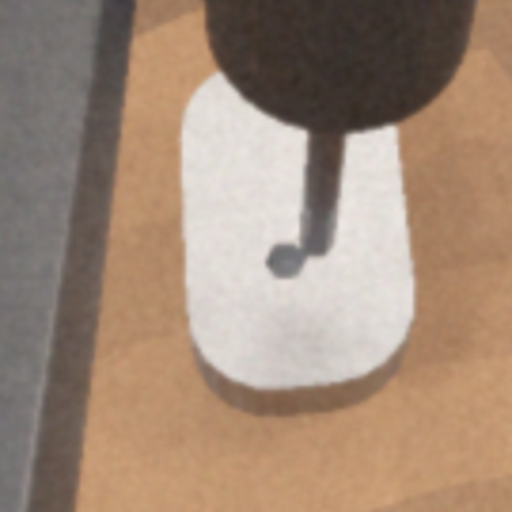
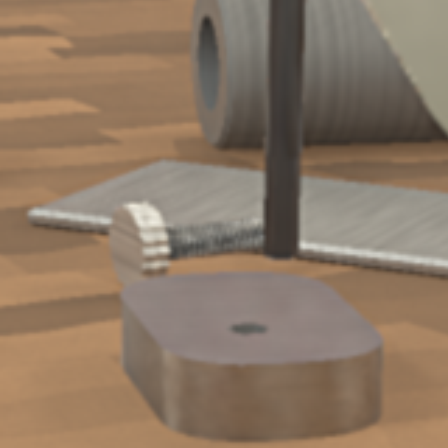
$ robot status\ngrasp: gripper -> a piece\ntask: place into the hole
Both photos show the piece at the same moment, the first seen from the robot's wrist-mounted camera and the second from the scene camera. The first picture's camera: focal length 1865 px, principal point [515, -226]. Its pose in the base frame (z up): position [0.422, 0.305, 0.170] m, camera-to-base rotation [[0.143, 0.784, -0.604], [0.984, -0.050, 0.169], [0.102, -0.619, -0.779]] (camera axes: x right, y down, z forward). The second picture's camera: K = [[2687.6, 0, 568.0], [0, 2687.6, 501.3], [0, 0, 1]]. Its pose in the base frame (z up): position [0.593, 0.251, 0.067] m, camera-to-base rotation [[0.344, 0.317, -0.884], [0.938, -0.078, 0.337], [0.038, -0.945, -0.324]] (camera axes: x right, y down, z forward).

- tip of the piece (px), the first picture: [316, 244]
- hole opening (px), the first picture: [285, 260]
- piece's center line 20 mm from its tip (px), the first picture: [326, 143]
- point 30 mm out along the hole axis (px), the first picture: [287, 112]
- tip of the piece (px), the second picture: [280, 257]
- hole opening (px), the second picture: [248, 328]
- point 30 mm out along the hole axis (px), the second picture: [247, 20]
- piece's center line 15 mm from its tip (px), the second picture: [284, 102]
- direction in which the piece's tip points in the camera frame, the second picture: [-0.06, 0.95, 0.32]
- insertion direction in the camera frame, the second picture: [-0.04, 0.95, 0.32]
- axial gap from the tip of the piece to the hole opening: 7.5 mm
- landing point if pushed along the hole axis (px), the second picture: [280, 332]
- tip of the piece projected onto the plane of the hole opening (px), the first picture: [315, 276]

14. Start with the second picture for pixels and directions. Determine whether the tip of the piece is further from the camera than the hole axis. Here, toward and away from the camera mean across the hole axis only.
no

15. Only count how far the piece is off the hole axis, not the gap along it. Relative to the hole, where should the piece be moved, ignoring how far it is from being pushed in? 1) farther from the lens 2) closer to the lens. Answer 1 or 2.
1

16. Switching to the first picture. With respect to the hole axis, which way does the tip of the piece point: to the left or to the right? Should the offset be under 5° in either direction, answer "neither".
neither

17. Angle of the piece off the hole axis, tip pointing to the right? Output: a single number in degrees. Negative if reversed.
-1
